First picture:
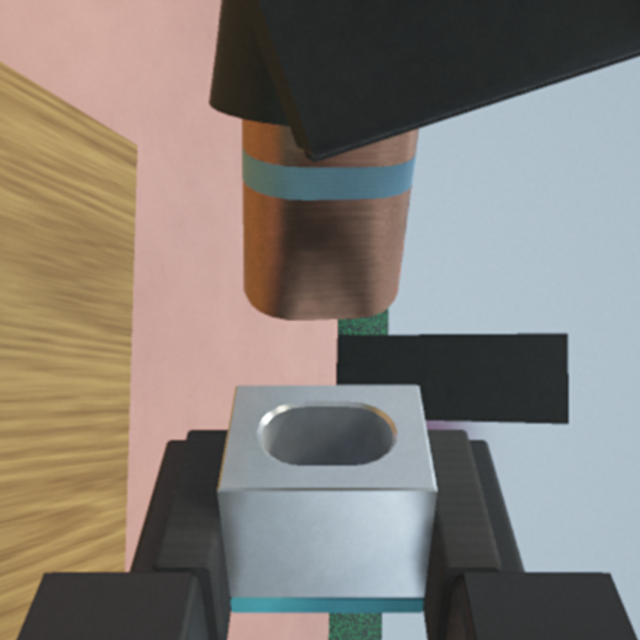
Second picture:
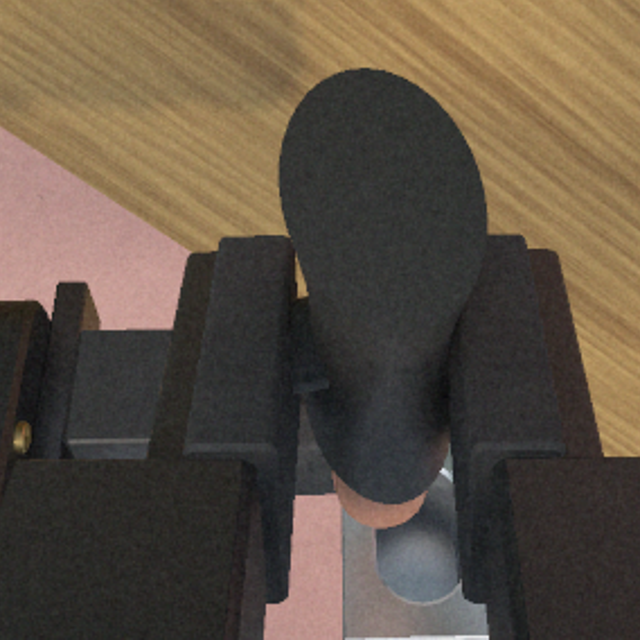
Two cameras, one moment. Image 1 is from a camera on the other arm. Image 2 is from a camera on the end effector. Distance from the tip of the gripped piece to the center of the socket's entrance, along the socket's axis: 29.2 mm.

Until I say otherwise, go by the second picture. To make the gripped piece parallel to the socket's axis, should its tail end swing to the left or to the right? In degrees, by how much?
1 deg left

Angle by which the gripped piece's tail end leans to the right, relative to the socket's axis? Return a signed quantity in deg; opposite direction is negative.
+1

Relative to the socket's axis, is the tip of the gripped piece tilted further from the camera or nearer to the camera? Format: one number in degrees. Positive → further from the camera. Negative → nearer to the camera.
+3

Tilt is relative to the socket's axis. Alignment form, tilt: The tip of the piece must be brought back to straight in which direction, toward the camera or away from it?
The tip must be brought back 3° toward the camera.

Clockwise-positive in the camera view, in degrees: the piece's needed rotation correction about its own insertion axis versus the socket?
10°

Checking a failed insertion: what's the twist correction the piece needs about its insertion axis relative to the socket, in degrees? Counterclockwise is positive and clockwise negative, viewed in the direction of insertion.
-10°

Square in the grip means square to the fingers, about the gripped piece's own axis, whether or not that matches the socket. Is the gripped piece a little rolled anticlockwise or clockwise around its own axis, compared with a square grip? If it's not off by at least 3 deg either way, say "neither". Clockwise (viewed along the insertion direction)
Anticlockwise
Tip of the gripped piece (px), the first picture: (321, 294)
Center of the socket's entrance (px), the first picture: (327, 432)
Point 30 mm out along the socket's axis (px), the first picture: (327, 263)
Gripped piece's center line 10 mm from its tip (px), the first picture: (325, 221)
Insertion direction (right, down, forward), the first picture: [0.00, 0.82, 0.57]
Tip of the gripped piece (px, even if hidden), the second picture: (375, 456)
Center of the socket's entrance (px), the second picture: (420, 530)
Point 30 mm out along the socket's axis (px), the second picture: (426, 458)
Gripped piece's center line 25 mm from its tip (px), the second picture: (377, 389)
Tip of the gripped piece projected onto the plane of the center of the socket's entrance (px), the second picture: (376, 526)
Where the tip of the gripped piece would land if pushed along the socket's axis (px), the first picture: (322, 462)

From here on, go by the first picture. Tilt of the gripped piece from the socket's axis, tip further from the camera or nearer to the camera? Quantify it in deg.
0 deg
